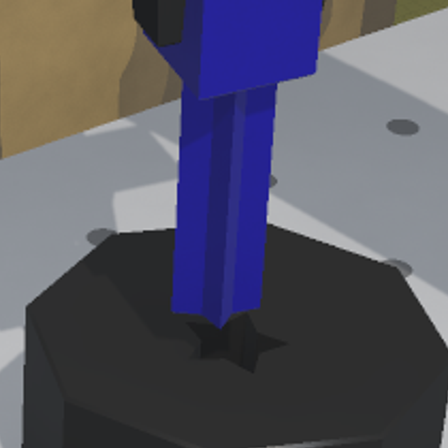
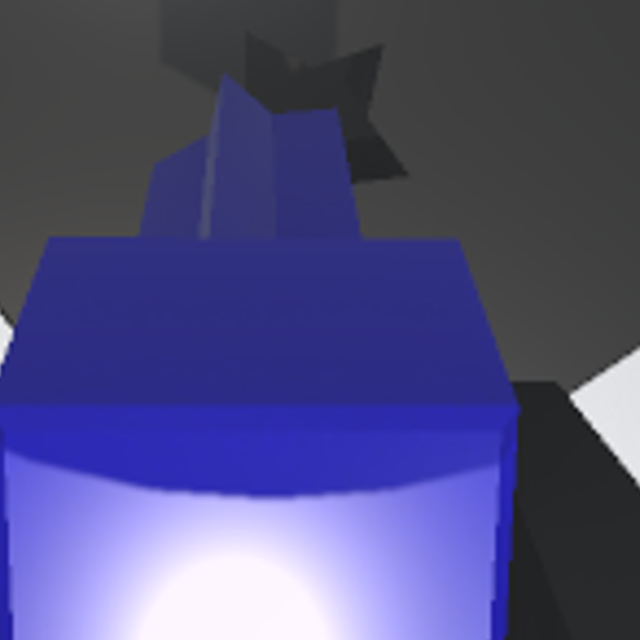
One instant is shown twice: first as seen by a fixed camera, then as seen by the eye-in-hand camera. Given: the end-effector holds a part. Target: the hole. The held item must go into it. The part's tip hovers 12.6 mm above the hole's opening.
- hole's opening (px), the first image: [232, 342]
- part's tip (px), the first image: [213, 304]
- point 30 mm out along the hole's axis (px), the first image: [242, 234]
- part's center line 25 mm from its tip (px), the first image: [219, 217]
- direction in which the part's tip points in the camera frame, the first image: [-0.05, 0.73, 0.68]
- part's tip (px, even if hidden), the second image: [254, 162]
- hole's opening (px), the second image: [304, 131]
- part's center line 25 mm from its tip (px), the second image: [254, 233]
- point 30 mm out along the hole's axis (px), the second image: [329, 190]
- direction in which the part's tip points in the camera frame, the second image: [-0.03, -0.32, 0.95]
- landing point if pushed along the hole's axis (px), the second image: [249, 139]
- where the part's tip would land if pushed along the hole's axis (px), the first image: [210, 349]
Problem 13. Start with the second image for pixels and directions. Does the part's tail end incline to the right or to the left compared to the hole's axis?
left
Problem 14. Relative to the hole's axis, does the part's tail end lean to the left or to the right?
left
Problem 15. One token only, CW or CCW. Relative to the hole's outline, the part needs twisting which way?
CCW
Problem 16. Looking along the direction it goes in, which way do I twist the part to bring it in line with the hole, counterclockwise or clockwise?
Twist it 13° counterclockwise.
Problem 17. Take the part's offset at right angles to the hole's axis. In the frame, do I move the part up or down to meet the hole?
up
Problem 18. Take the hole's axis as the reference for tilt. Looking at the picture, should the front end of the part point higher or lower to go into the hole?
lower
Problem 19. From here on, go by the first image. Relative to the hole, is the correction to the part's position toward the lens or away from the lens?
Away from the lens
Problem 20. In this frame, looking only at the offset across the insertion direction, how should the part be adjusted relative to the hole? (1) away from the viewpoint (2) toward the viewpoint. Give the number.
1
